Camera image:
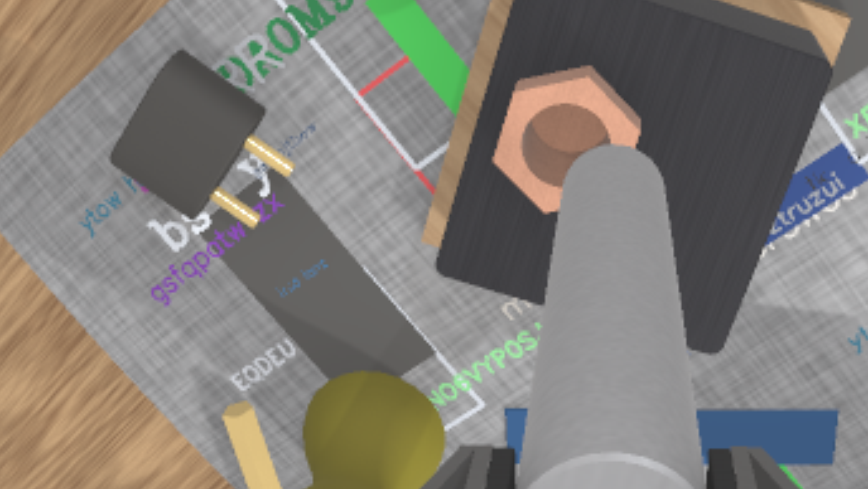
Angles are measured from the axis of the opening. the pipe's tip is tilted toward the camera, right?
no

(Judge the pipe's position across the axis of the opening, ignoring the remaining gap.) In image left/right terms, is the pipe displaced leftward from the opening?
No

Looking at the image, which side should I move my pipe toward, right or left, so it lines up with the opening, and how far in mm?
Left, 11 mm

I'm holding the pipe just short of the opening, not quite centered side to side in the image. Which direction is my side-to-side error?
Rightward.

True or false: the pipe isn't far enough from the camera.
True

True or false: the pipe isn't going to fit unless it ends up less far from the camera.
False
